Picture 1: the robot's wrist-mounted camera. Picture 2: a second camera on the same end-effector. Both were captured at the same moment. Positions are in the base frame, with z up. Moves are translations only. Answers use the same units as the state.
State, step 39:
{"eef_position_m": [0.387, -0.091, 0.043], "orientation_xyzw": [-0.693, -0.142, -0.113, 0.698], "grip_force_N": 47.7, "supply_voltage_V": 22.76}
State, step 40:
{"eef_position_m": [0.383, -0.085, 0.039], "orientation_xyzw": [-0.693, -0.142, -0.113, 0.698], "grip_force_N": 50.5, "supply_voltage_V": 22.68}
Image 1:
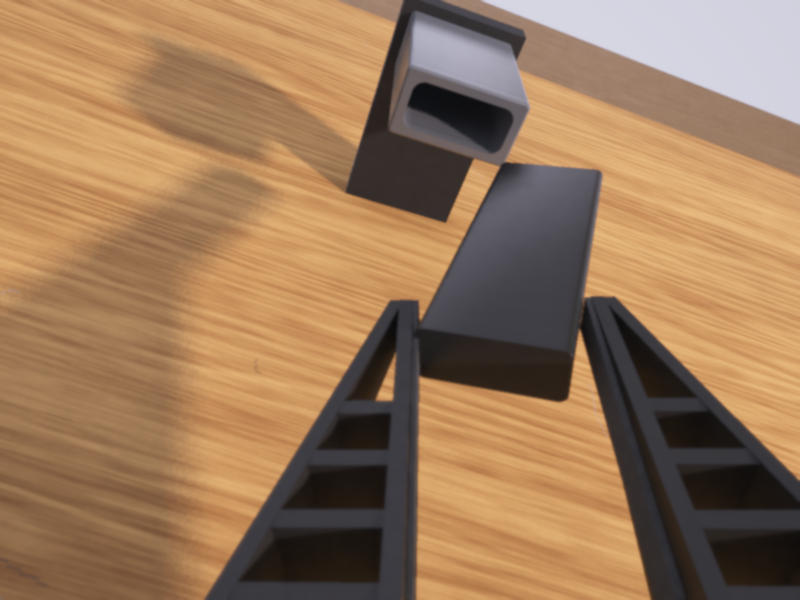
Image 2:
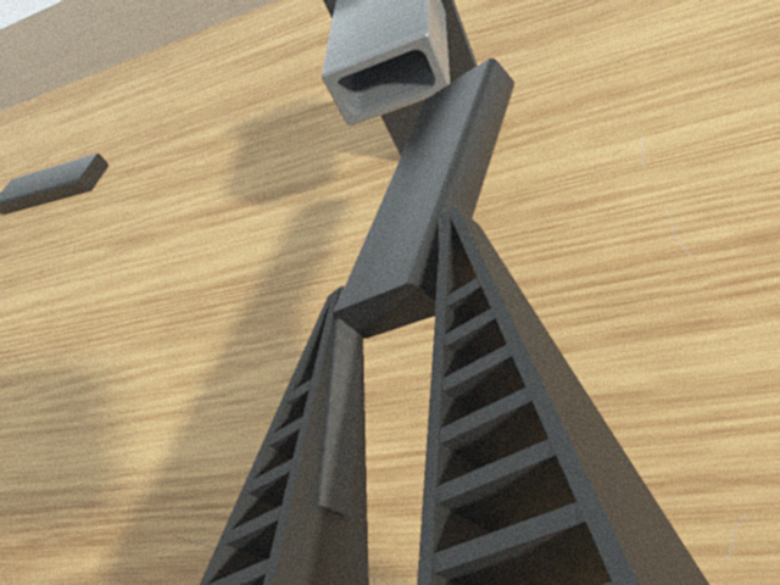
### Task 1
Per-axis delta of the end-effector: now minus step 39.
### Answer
[-0.004, 0.006, -0.004]
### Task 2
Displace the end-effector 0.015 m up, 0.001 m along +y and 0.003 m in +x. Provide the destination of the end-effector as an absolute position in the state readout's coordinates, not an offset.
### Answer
[0.386, -0.084, 0.054]
